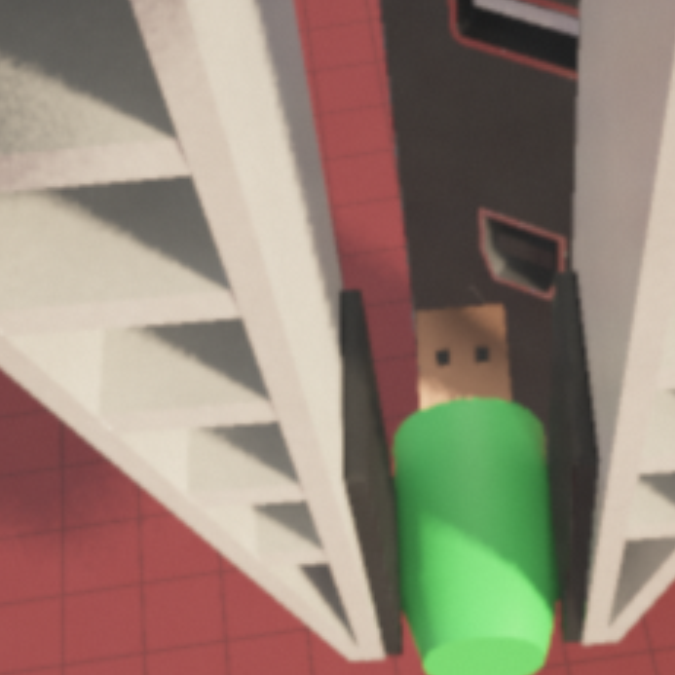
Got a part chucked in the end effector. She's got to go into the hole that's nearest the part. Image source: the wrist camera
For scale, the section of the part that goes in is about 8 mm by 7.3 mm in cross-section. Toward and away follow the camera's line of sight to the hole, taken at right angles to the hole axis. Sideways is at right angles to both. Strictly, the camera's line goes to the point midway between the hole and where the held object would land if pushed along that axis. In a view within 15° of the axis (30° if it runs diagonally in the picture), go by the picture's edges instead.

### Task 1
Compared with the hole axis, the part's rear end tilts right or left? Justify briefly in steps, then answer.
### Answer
Leading end at (460, 332)
30 mm back along its center line: (480, 615)
If it were straight, that would be at (292, 573)
The difference has a component of 176.1 px right
At about 11.7 px/mm, that's 176.1 / 11.7 = 15.1 mm
Its rear end leans asin(15.1 / 30) = 30° that way, so its leading end points left
Final answer: right

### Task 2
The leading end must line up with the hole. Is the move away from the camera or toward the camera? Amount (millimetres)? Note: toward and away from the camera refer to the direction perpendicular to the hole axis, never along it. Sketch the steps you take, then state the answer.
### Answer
Leading end at (460, 332), hole at (522, 256)
Gap along the axis ≈ 13.8 mm
Pushed straight in, it lands at (529, 235)
Its miss has a component of 21.3 px toward the camera
Scale that way ≈ 6.8 px/mm
Offset = 21.3 / 6.8 = 3.1 mm
Final answer: 3.1 mm away

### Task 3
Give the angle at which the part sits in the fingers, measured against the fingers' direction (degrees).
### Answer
90

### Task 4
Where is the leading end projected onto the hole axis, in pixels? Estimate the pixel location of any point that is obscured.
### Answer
(455, 352)
